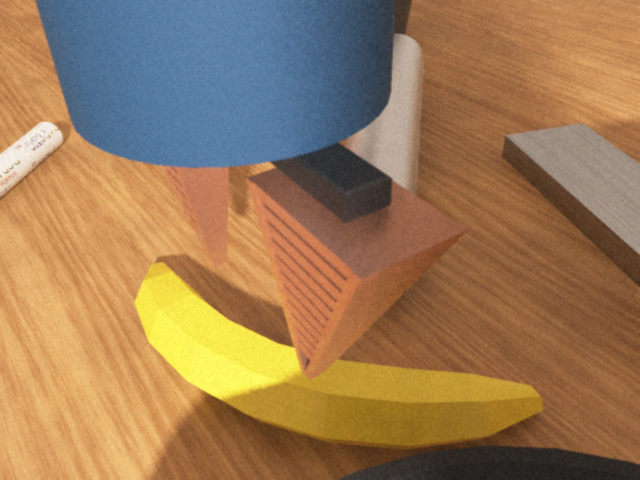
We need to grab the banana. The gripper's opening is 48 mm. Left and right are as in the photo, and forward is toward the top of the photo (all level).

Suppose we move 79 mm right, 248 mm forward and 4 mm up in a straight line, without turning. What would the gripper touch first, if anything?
Nothing
